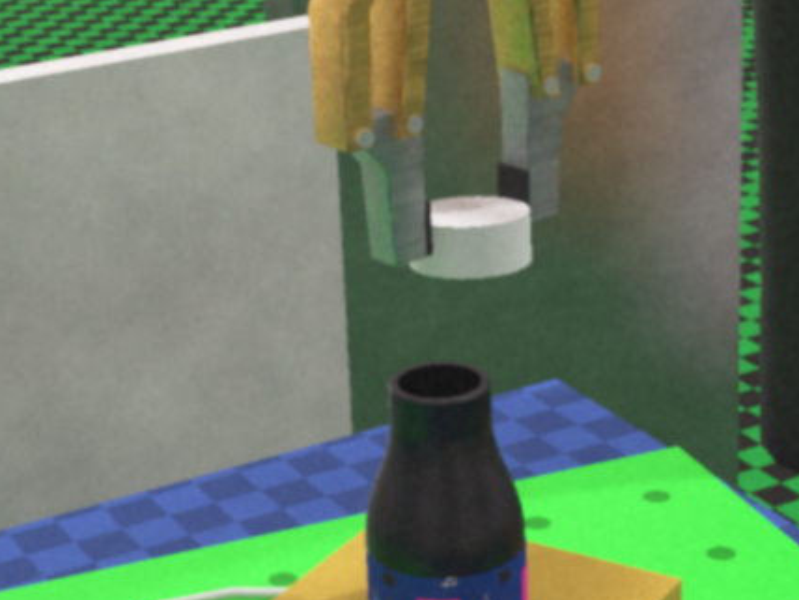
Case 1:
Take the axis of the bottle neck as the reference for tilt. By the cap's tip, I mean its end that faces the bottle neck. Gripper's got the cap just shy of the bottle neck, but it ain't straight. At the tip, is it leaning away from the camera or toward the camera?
Toward
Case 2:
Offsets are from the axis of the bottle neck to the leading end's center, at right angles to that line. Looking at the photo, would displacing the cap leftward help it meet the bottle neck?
Yes
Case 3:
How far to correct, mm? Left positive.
8.9 mm
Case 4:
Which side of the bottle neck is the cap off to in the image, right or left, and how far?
Right, 8.9 mm
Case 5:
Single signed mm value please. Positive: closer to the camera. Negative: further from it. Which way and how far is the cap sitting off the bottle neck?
-9.6
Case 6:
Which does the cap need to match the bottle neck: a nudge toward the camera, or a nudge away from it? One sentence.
It needs a nudge toward the camera.
